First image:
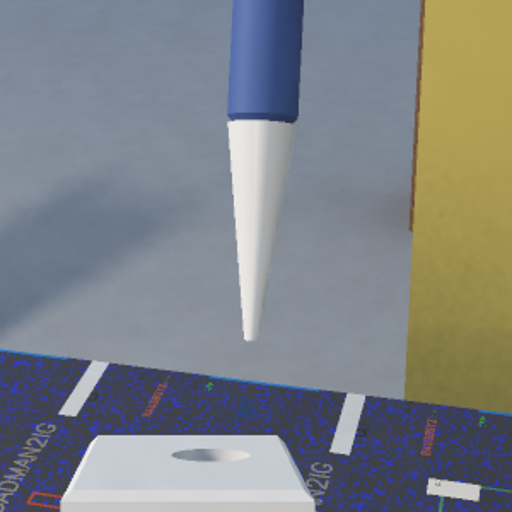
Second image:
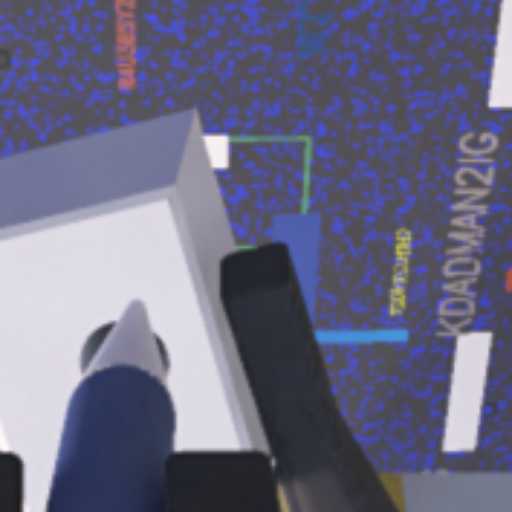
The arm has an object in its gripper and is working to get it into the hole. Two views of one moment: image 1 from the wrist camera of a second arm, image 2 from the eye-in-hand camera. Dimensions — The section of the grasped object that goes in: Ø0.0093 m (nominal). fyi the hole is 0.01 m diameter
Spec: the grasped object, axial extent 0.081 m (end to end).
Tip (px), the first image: (251, 340)
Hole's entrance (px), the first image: (210, 455)
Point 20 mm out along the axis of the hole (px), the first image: (210, 297)
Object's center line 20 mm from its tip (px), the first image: (258, 192)
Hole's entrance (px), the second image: (124, 363)
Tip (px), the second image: (136, 307)
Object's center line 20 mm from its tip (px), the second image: (127, 376)
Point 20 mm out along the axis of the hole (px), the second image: (104, 435)
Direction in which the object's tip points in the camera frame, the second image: [0.06, -0.20, 0.98]
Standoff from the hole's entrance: 14 mm
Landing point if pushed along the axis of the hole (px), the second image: (148, 264)
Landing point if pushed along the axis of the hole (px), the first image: (251, 442)
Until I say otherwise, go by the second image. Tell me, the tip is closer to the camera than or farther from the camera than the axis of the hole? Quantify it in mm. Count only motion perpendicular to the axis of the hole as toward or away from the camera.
12 mm closer
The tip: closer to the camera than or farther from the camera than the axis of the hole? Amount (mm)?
12 mm closer
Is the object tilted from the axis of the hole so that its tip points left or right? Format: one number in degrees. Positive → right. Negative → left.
-2
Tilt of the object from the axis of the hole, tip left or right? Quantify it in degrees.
2 deg left
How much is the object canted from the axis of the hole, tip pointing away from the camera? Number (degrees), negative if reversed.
+2
